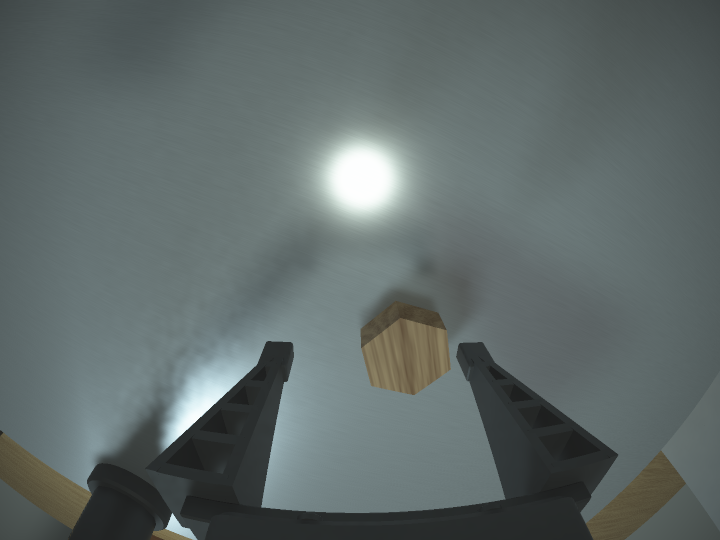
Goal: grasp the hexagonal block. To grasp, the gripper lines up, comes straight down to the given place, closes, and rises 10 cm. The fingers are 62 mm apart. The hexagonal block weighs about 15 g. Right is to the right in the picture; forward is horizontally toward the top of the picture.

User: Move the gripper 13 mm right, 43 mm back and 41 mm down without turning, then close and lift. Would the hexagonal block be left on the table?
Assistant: Yes

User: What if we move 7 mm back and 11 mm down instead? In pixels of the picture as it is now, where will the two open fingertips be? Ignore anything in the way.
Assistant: (299, 348) and (448, 349)
